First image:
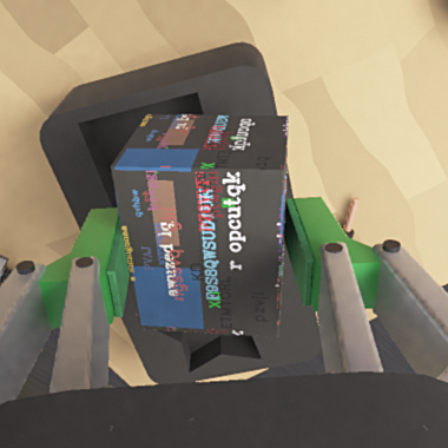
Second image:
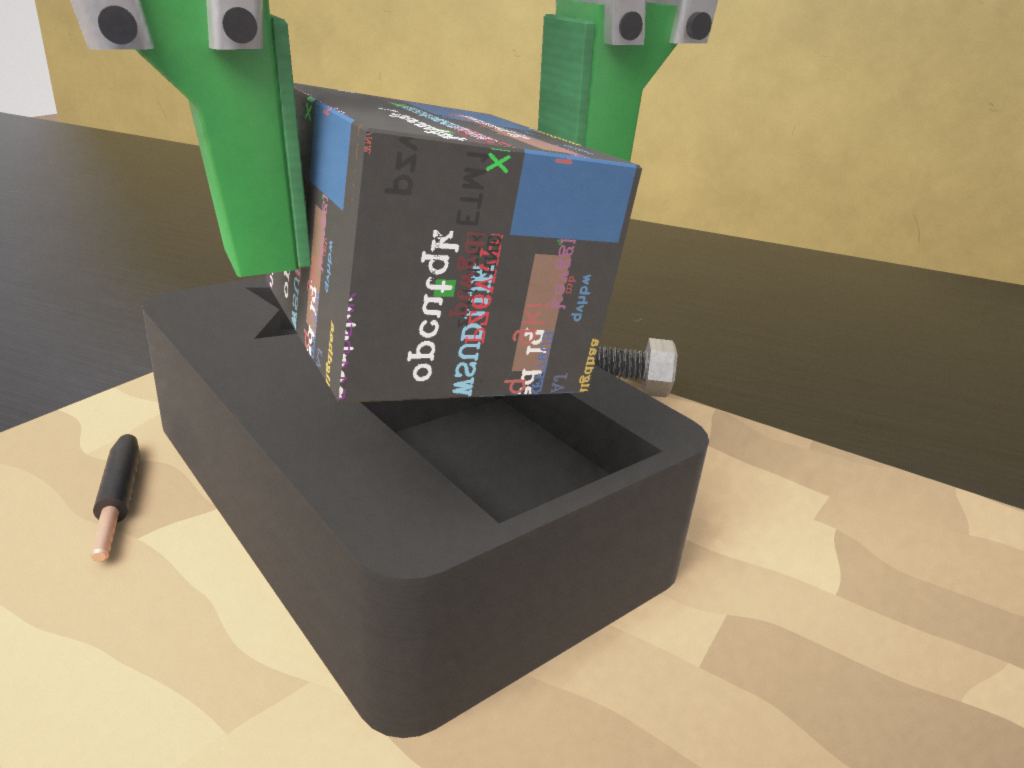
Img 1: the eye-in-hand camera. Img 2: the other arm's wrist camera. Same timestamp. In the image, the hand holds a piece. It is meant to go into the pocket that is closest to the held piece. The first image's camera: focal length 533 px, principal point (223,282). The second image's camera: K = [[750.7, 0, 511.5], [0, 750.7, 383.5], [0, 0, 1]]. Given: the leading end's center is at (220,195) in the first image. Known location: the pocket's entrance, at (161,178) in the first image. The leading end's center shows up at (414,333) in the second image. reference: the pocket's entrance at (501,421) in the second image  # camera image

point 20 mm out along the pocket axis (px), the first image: (156,201)
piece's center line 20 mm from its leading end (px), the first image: (212,224)
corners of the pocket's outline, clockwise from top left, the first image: (77,123), (197,92), (234,228), (130,251)
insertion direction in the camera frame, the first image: [-0.01, -0.57, 0.82]
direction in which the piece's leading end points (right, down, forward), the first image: [0.13, -0.60, 0.79]
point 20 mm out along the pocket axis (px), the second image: (508,345)
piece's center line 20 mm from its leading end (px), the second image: (428,234)
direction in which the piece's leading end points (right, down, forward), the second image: [-0.18, 0.90, 0.39]
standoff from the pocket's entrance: 28 mm
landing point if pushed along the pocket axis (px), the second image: (412,453)
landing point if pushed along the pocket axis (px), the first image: (220,164)

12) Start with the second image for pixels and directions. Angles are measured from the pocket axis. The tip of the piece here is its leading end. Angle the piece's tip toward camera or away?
away

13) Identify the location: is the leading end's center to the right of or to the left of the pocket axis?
left

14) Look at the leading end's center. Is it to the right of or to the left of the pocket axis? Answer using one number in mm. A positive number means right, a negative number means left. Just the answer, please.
-20

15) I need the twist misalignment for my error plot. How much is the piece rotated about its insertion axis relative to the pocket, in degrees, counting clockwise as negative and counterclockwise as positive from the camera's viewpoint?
-12°

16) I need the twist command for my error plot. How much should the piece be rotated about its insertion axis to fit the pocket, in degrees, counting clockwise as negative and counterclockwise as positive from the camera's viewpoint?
12°

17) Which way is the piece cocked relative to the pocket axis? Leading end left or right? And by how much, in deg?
6° left

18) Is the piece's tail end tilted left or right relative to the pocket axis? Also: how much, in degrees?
6° right

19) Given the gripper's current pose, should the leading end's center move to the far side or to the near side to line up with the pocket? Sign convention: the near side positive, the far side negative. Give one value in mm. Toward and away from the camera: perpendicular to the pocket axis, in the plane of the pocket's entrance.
-15

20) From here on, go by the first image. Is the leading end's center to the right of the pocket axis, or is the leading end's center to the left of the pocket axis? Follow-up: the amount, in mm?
23 mm right

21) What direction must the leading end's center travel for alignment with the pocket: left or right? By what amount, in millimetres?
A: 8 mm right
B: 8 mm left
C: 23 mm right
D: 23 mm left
D
